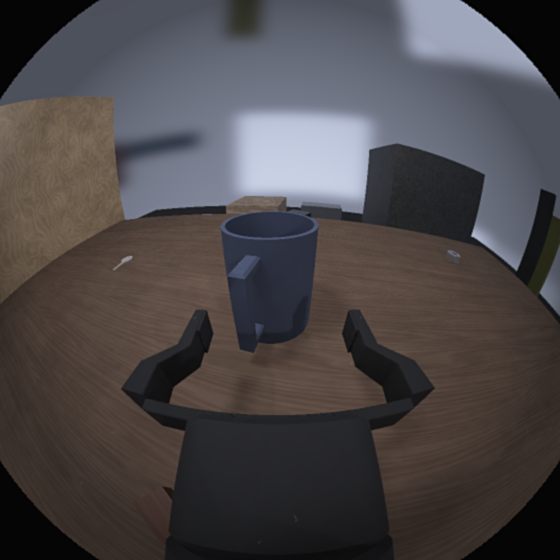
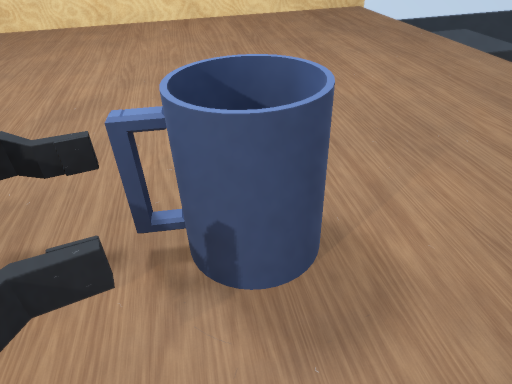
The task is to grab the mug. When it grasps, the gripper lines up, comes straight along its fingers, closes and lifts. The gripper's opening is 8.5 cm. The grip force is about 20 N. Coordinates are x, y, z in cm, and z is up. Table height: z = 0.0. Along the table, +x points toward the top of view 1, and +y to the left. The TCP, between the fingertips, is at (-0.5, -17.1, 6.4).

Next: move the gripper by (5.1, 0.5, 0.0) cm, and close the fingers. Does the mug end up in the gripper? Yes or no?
Yes

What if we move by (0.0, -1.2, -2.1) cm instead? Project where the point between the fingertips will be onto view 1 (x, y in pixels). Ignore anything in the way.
(295, 345)

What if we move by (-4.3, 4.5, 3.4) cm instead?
(161, 332)
